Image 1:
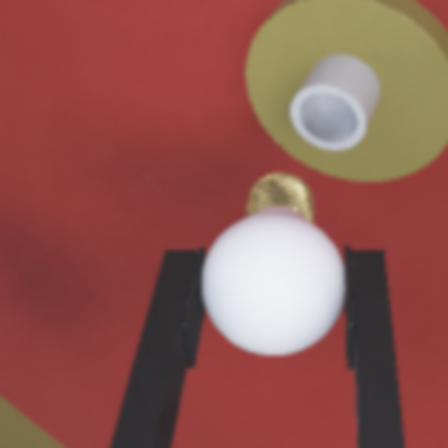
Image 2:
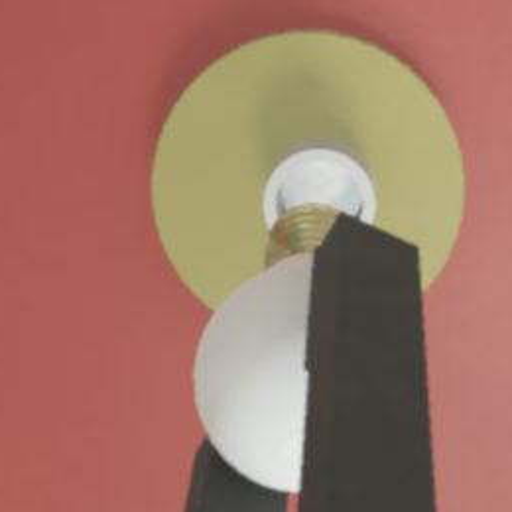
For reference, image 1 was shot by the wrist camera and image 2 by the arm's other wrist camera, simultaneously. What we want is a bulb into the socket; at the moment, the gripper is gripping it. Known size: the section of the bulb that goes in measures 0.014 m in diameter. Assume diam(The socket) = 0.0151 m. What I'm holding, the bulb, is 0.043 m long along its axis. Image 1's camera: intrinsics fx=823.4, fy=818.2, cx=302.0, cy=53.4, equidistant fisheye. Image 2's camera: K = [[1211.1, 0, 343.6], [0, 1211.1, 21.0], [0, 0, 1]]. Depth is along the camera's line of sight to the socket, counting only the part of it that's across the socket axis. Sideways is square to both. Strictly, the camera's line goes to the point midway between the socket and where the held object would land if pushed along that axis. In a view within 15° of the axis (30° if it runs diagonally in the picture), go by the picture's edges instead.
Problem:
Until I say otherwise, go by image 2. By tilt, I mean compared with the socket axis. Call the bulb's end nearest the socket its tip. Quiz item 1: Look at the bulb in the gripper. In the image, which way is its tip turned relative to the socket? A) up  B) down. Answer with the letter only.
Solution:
A
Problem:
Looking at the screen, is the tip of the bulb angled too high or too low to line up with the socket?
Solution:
Too high
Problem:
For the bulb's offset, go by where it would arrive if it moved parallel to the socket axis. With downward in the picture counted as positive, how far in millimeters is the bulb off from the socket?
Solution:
-0.8 mm
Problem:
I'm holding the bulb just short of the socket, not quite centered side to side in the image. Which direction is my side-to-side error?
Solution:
Rightward.
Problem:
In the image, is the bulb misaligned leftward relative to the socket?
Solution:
No
